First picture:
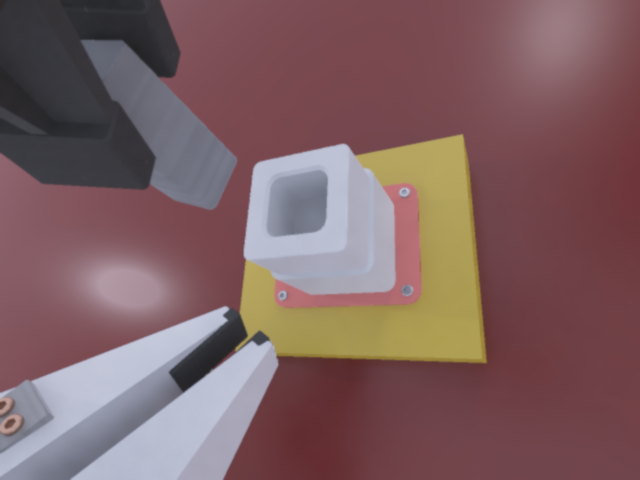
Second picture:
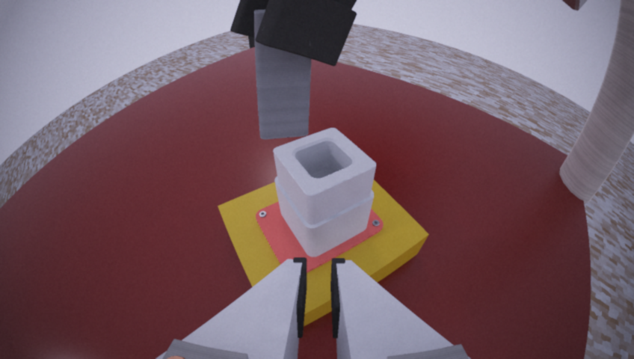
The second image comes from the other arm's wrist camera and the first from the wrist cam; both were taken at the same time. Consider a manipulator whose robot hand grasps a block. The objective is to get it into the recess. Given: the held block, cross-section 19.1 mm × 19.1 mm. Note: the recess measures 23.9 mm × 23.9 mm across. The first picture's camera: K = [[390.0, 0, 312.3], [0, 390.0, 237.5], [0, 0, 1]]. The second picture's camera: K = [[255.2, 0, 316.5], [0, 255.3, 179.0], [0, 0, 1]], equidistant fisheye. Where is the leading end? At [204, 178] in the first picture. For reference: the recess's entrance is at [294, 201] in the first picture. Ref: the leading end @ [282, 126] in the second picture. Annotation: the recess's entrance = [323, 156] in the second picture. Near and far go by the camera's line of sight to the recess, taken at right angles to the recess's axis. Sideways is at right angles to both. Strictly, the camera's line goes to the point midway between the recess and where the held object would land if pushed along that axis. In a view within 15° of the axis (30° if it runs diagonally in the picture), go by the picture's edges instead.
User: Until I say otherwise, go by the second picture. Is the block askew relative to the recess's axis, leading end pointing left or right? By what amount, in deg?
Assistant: left, 4 degrees
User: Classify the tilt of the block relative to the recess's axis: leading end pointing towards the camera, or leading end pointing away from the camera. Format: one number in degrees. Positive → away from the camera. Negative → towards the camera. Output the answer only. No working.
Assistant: -4
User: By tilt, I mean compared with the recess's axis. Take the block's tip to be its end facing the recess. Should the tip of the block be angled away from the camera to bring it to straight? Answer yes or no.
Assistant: yes
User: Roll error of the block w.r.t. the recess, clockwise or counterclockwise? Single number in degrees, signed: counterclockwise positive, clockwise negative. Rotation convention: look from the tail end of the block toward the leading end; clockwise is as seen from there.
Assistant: -18
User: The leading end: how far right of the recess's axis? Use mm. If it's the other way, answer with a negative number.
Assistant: -17.9
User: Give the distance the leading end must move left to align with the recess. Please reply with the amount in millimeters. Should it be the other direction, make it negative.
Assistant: -17.9
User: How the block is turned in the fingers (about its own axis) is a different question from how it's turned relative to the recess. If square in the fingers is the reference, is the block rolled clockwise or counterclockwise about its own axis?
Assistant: clockwise
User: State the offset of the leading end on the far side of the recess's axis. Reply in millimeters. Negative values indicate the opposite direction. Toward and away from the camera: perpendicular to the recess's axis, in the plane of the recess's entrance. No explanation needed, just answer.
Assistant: -8.6
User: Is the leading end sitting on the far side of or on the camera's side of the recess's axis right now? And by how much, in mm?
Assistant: camera's side, 8.6 mm
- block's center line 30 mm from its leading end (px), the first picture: [136, 122]
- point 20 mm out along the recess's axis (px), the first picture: [264, 176]
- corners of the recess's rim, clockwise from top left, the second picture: [291, 151], [330, 137], [356, 161], [314, 179]
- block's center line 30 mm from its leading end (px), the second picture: [281, 55]
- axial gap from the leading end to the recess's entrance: 24.9 mm
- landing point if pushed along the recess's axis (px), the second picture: [287, 169]
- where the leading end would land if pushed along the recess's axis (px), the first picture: [248, 208]
